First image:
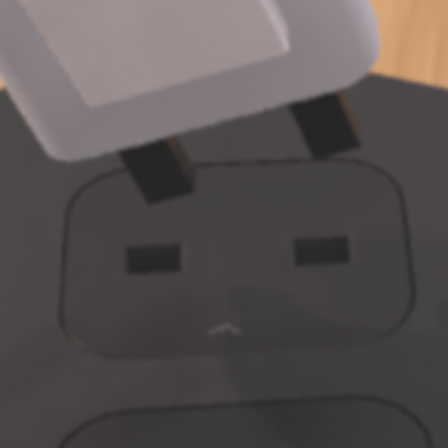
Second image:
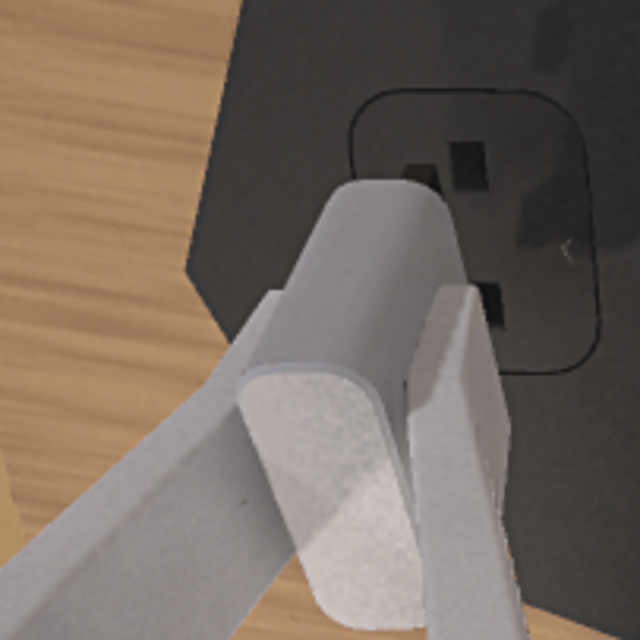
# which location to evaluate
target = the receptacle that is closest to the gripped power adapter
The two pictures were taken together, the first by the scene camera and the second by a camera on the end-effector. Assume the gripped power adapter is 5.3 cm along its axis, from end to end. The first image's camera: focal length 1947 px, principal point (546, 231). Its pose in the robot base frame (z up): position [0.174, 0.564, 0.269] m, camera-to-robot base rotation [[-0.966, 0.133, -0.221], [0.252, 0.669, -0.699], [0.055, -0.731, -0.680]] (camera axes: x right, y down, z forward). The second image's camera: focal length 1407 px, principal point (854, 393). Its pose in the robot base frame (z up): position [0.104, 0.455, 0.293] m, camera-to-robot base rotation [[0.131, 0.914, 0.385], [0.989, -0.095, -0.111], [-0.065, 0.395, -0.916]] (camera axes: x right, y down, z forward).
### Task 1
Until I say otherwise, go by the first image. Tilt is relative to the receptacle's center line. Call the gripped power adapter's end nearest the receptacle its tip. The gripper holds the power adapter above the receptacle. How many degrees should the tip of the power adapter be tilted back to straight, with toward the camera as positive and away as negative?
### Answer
+4°
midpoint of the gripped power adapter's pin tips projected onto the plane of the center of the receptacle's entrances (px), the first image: (260, 251)
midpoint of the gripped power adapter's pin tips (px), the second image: (443, 248)

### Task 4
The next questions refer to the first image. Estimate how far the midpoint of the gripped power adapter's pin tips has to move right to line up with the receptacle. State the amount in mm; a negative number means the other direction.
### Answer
-2.9
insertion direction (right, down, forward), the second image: [0.07, -0.40, 0.92]
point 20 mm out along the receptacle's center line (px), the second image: (432, 279)
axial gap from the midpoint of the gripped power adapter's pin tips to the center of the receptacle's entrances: 14.6 mm
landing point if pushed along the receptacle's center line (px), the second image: (475, 219)
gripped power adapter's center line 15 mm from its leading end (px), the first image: (213, 86)
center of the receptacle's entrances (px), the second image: (477, 237)
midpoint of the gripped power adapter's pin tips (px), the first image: (255, 168)
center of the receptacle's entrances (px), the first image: (238, 252)
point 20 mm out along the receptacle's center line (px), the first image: (229, 136)

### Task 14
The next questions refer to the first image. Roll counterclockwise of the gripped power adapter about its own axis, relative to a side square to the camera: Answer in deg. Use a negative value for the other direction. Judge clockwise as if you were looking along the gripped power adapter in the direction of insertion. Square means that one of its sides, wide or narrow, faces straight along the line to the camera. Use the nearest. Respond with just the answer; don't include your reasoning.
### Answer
-17

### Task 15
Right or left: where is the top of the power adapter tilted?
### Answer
left
